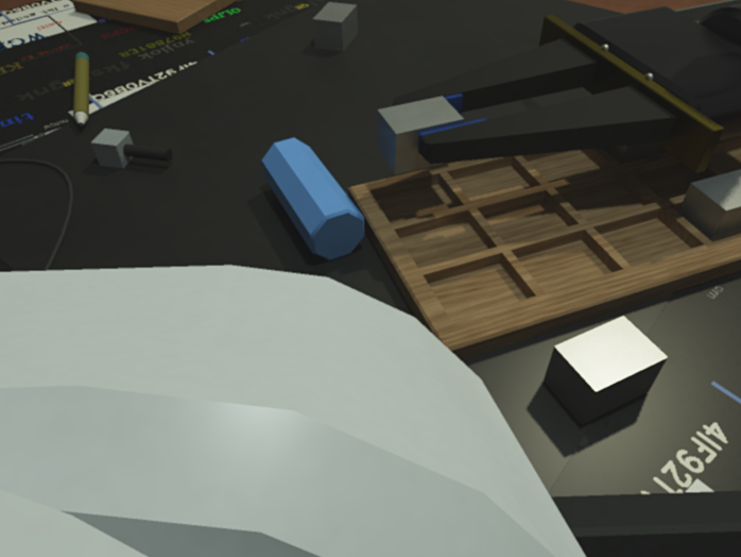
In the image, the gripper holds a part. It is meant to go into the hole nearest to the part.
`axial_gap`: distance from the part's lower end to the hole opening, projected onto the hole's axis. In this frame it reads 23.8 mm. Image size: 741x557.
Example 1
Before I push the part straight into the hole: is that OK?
Yes. It's lined up and straight, so guide it straight in.
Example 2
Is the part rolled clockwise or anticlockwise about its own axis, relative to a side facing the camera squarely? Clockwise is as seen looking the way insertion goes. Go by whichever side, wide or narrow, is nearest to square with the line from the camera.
anticlockwise
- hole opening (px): [416, 197]
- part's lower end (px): [418, 154]
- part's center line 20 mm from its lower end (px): [420, 116]
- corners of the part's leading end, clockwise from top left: [377, 149], [439, 136], [459, 159], [395, 175]
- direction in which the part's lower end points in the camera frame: [0.02, 0.69, 0.72]
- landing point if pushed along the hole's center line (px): [416, 195]
